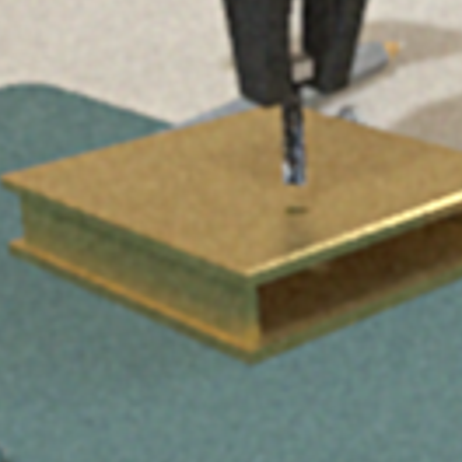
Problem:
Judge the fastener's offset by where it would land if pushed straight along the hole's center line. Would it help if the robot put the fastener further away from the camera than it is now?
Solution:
No

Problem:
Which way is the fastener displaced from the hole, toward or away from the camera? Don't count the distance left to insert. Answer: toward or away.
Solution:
away
